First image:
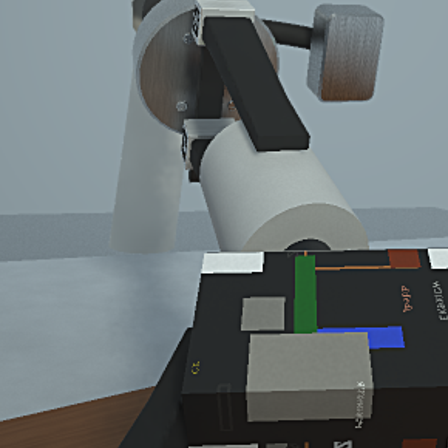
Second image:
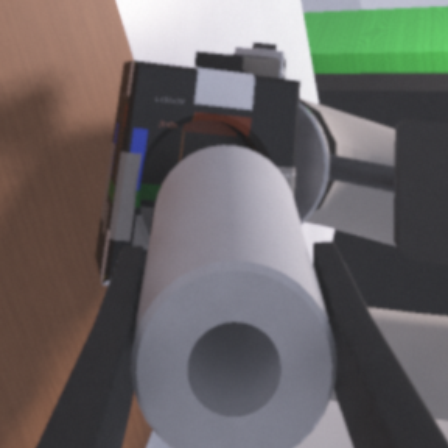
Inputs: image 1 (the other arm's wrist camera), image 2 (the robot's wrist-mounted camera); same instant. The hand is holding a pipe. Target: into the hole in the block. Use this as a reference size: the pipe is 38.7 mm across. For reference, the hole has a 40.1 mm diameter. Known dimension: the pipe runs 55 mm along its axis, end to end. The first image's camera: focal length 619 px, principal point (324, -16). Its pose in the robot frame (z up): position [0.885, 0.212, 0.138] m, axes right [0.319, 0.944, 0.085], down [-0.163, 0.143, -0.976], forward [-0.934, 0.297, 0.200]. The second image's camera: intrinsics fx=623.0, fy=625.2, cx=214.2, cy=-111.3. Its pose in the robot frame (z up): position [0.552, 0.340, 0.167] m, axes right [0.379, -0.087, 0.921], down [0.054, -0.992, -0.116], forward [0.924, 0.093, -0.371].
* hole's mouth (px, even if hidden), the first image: (318, 326)
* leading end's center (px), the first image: (303, 267)
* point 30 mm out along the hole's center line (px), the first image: (315, 230)
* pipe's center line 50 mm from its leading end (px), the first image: (258, 172)
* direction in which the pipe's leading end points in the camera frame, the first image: [0.34, 0.24, -0.91]
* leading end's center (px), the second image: (225, 216)
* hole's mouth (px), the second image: (207, 191)
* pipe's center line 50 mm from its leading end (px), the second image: (233, 349)
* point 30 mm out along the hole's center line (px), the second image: (234, 211)
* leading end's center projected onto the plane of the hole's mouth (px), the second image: (211, 205)
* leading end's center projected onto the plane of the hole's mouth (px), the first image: (303, 322)
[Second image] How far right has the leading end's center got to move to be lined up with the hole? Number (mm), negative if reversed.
-1
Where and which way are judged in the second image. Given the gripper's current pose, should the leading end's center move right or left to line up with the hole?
left
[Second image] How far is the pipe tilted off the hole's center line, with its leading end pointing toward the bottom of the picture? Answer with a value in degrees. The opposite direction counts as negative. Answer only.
-16
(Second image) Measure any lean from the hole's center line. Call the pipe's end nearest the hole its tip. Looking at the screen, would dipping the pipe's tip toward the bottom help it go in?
Yes
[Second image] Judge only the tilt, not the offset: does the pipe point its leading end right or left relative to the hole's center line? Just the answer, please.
right
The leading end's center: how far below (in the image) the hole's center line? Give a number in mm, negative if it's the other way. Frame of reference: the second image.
4
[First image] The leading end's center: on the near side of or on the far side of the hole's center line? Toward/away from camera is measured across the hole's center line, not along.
near side
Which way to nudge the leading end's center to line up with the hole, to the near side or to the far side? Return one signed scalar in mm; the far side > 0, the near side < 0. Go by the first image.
2
